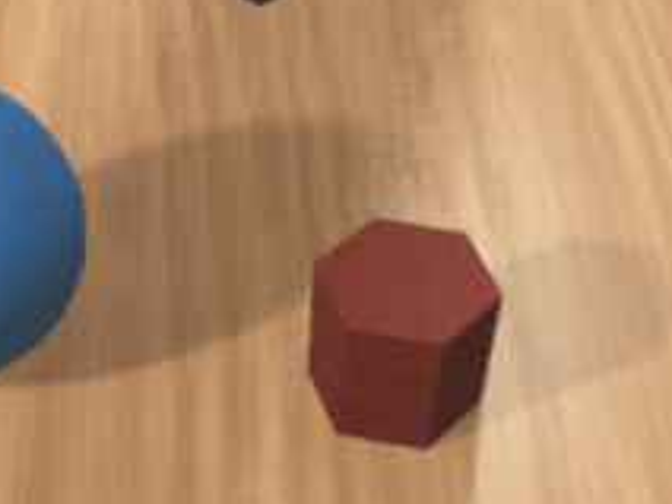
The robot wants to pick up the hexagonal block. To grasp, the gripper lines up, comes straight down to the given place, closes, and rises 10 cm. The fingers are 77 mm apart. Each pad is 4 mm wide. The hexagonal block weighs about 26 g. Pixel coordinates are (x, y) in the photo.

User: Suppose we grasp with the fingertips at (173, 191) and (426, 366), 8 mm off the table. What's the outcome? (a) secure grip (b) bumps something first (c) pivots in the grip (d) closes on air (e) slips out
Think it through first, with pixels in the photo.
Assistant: Way in: a finger hits the hexagonal block at (451, 300).
Answer: b
